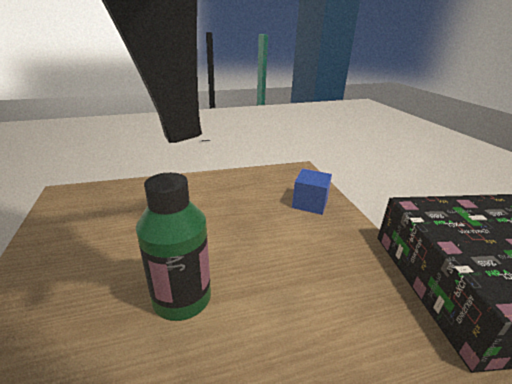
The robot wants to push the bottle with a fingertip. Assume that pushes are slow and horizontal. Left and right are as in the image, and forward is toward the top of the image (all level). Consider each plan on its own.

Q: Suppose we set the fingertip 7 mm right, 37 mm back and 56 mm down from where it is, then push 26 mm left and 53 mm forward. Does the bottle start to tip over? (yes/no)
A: yes

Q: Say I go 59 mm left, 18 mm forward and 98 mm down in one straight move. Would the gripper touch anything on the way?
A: Yes.

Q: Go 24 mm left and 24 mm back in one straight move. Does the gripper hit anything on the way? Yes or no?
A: No

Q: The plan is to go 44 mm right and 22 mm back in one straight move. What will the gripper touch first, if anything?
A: Nothing

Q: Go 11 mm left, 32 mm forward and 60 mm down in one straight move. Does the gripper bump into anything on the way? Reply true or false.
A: true
